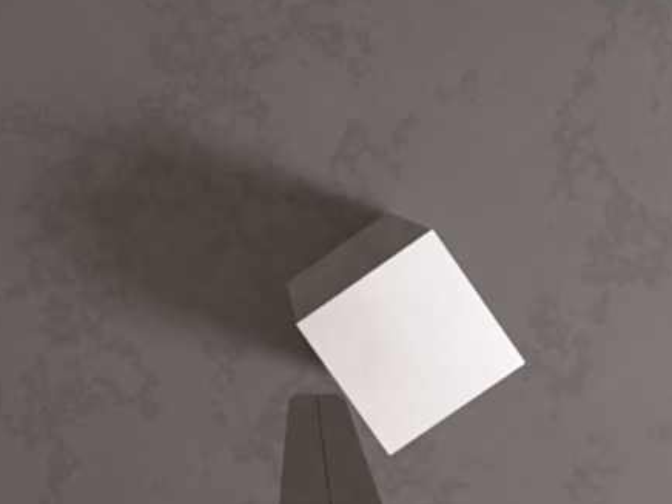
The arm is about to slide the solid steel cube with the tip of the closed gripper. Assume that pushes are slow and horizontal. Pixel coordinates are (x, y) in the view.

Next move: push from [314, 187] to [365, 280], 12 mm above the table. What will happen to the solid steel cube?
It slides along with almost no turn.
